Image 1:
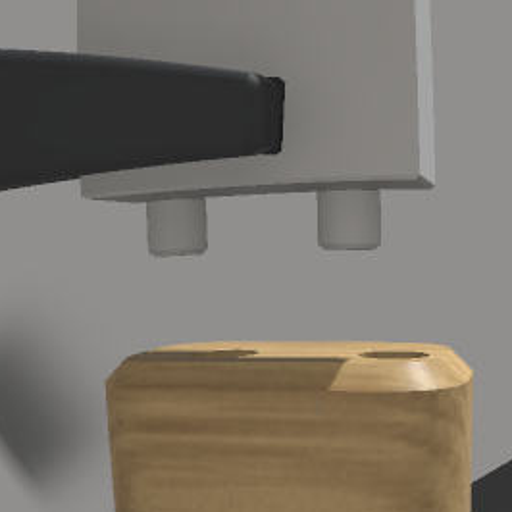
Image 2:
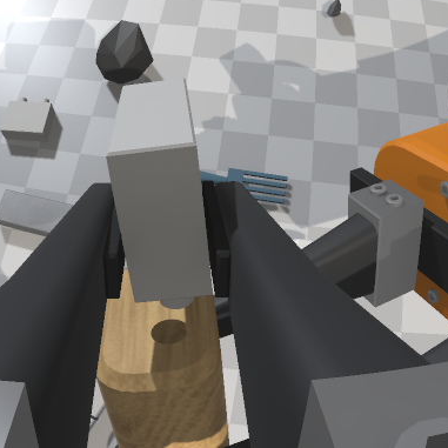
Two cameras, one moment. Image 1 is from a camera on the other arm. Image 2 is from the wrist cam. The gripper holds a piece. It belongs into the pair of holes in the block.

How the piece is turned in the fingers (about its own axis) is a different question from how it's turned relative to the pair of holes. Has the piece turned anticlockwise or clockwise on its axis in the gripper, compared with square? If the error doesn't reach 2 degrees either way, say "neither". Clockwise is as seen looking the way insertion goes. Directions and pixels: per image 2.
neither
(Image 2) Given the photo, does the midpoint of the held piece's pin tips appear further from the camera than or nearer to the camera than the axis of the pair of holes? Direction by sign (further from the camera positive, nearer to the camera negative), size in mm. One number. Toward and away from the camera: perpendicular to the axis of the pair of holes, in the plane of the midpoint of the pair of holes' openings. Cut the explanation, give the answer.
-3.9
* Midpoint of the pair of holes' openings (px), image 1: [307, 353]
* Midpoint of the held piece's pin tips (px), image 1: [261, 252]
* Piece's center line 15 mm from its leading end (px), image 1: [257, 101]
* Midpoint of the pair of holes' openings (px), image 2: [168, 302]
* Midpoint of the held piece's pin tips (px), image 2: [176, 270]
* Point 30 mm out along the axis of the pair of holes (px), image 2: [147, 168]
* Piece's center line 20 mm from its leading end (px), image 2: [161, 174]
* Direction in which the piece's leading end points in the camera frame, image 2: [0.13, 0.93, 0.35]
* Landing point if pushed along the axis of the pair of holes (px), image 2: [182, 312]
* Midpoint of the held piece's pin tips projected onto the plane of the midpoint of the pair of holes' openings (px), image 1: [264, 356]
